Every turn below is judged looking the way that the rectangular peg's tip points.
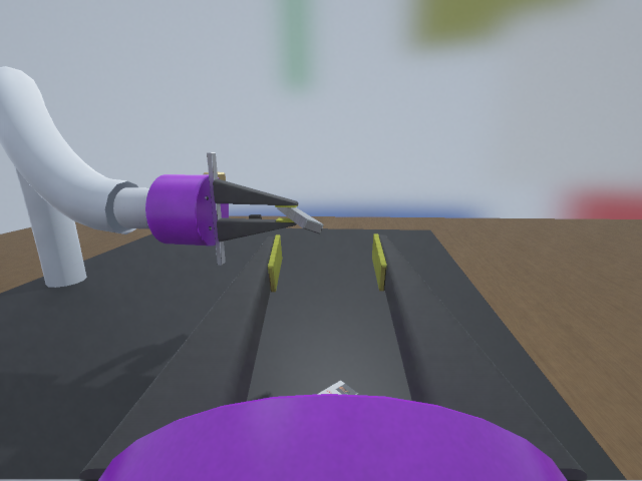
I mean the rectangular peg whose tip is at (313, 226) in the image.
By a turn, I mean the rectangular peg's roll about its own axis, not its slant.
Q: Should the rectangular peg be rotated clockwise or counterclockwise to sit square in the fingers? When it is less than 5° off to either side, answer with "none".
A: clockwise

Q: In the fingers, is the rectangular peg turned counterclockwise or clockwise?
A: counterclockwise
